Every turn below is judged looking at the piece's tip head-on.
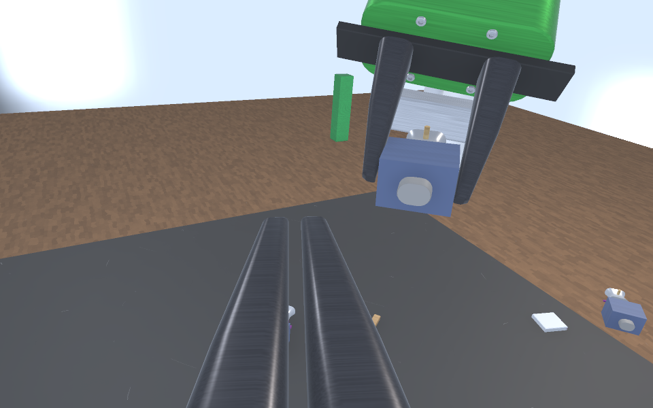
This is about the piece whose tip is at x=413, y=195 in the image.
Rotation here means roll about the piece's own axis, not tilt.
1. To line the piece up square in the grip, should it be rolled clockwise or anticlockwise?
clockwise
